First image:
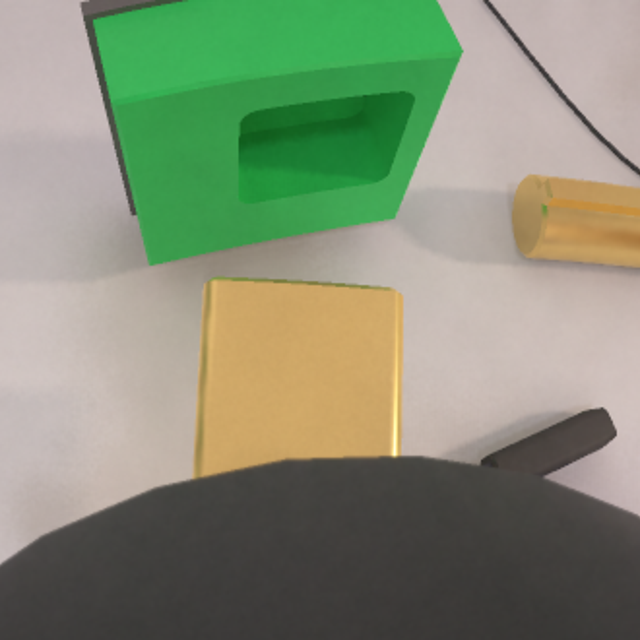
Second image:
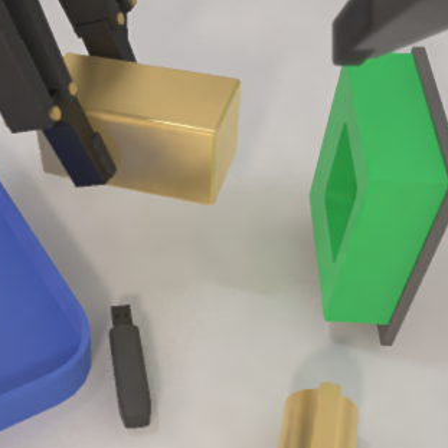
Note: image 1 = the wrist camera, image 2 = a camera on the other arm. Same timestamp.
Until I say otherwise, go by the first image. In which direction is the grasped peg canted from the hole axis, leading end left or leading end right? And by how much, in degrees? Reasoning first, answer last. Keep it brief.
Leading end at [298, 311]
30 mm back along its center line: [292, 454]
If it were straight, that would be at [336, 449]
The difference has a component of 43.2 px left
At about 5.04 px/mm, that's 43.2 / 5.04 = 8.6 mm
Its rear end leans asin(8.6 / 30) = 17° that way, so its leading end points right
Final answer: right, 17°
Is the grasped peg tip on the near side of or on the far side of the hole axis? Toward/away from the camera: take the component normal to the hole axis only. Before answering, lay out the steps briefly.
The first image: leading end at [298, 311], hole at [321, 150]
The second image: leading end at [227, 143], hole at [339, 193]
Let g be the gap along the axis, d the offset away from the first image's camera, and s the offset to the right in the first image
s ≈ -15.7 mm
In the first image it looks 30.2 mm out along the axis: 0.85 g + 0.53 d + 0.03 s = 30.2
In the second image it looks -17.2 mm across the axis (down is positive): 0.88 d + 0.48 s = -17.2
Solving: g = 42.9 mm, d = -11.0 mm
Final answer: near side
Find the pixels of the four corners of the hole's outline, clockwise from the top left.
[239, 113], [418, 89], [386, 181], [237, 206]
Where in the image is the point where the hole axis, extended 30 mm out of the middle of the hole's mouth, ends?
[358, 257]
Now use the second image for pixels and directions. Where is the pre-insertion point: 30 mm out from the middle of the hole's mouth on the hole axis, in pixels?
[260, 189]
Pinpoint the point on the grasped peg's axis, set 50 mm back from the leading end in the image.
[107, 122]
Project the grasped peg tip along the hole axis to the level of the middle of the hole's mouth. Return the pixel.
[338, 148]
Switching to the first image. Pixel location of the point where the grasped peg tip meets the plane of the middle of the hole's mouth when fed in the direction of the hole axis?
[248, 145]
